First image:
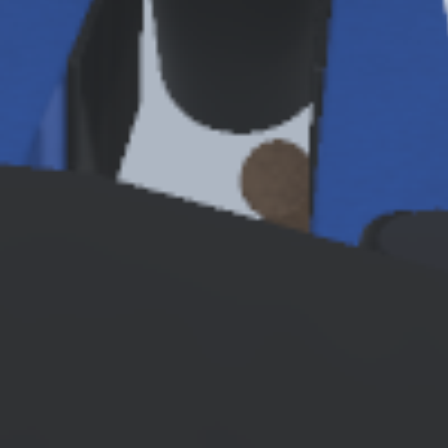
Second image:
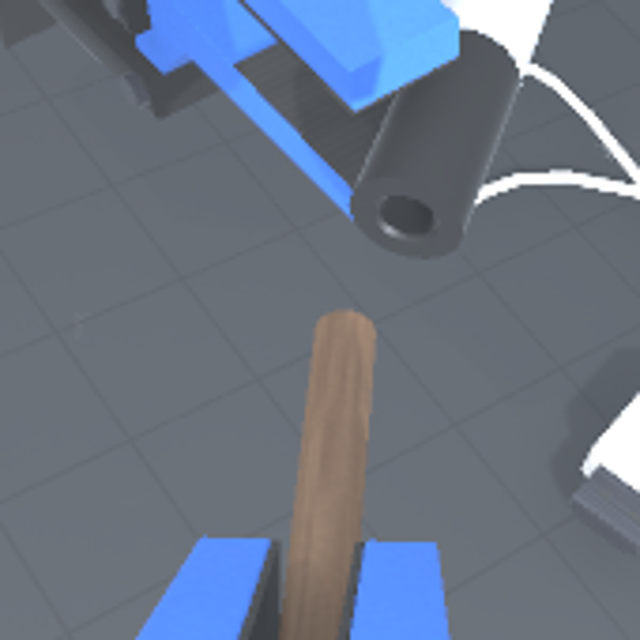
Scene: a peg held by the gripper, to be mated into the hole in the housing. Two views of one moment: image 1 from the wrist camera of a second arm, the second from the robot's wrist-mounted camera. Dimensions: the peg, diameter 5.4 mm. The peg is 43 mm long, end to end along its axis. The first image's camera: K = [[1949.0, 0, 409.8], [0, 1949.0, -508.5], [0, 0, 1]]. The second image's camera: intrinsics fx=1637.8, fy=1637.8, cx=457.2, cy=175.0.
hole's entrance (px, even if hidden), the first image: [245, 54]
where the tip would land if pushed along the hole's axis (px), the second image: [398, 205]
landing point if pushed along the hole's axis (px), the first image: [270, 64]
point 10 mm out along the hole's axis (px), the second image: [372, 299]

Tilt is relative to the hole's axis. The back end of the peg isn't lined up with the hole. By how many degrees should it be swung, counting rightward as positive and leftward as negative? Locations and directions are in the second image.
-11.7°

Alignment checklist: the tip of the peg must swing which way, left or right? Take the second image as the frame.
right
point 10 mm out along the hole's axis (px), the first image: [249, 130]

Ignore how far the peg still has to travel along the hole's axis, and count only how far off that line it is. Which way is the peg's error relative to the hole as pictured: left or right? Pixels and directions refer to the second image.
Left

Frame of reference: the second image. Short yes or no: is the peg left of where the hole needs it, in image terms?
Yes
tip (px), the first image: [276, 178]
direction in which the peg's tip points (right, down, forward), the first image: [-0.17, -0.51, -0.84]
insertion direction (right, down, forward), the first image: [0.02, -0.73, -0.69]
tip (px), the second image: [345, 333]
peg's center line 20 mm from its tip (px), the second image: [328, 506]

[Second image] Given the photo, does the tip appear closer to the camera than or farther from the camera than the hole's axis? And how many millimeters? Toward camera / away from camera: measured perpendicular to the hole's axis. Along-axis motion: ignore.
1.5 mm closer
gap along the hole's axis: 15.5 mm

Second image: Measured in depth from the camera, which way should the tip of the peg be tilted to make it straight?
Toward the camera

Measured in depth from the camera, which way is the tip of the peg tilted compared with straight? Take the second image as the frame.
Away from the camera
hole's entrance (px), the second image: [405, 219]
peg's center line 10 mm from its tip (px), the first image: [306, 205]
